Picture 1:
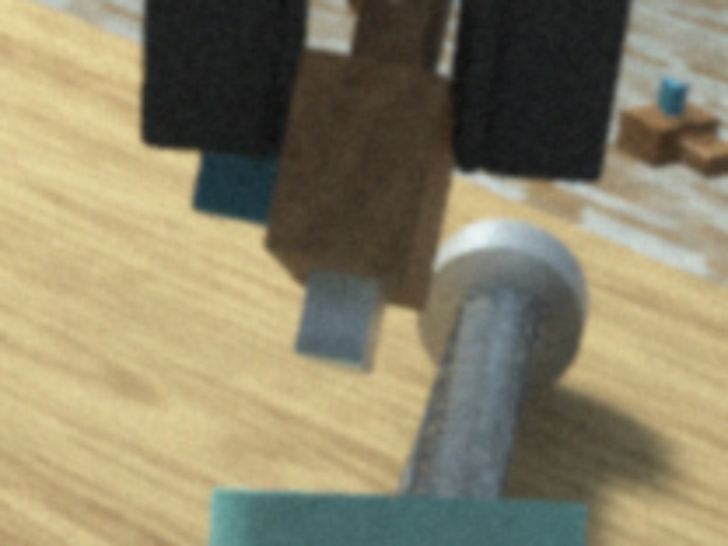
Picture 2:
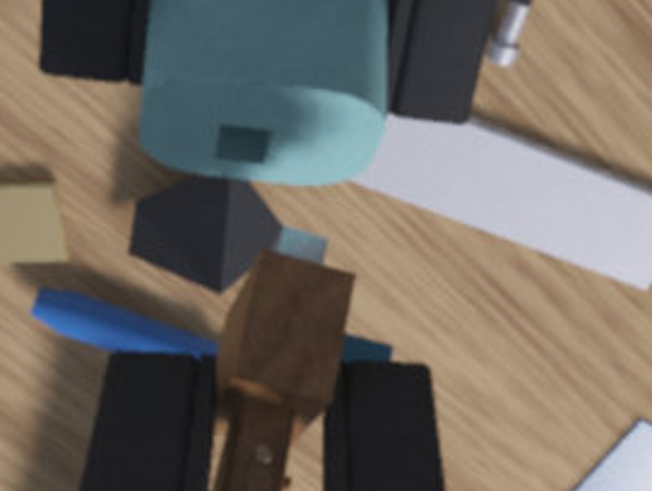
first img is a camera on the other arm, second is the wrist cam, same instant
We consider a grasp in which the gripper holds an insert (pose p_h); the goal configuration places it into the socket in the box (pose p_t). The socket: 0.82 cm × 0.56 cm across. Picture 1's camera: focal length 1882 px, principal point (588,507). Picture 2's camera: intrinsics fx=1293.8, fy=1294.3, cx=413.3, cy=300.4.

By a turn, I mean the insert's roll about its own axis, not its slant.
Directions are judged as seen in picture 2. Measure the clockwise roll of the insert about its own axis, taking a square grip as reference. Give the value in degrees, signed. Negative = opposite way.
11
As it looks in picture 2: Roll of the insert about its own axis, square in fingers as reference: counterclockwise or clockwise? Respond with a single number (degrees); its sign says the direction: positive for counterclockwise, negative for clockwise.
-11
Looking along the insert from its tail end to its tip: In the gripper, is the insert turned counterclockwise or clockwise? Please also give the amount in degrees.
Clockwise, 11°
